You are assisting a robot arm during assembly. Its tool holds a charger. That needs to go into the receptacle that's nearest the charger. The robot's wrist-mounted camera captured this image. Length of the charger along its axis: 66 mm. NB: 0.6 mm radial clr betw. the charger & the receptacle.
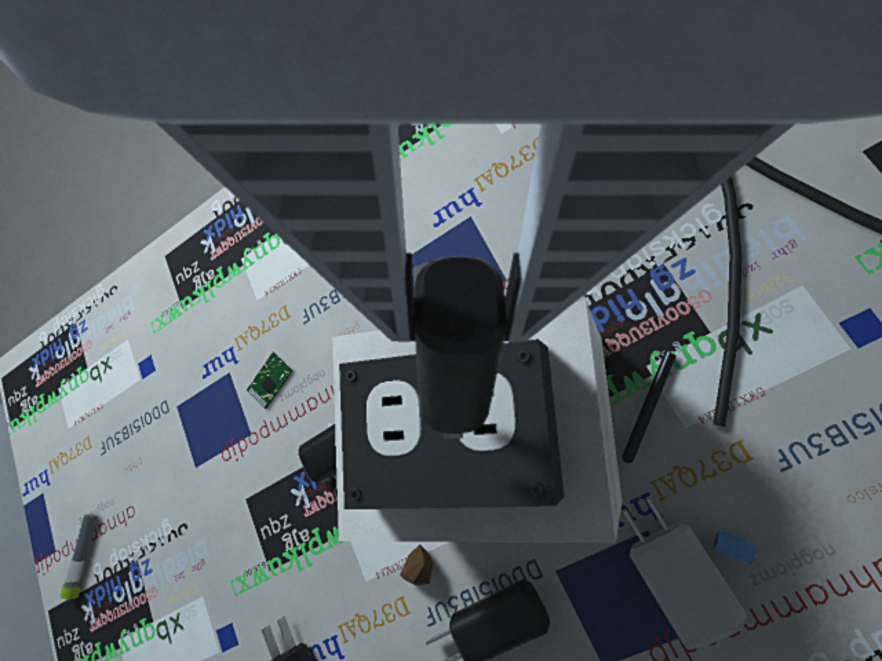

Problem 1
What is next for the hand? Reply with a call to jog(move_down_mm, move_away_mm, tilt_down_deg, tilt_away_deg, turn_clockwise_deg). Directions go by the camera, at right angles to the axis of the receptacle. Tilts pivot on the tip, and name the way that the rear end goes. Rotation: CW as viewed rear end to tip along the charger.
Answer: jog(-2.6, -6.1, 23, 20, 0)
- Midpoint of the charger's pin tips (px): [452, 418]
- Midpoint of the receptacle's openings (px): [483, 410]
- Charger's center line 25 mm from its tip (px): [454, 383]
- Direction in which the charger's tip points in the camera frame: [0.00, 0.53, 0.85]
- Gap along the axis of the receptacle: 15.3 mm
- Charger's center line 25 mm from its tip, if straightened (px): [423, 418]
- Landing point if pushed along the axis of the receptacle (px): [466, 418]
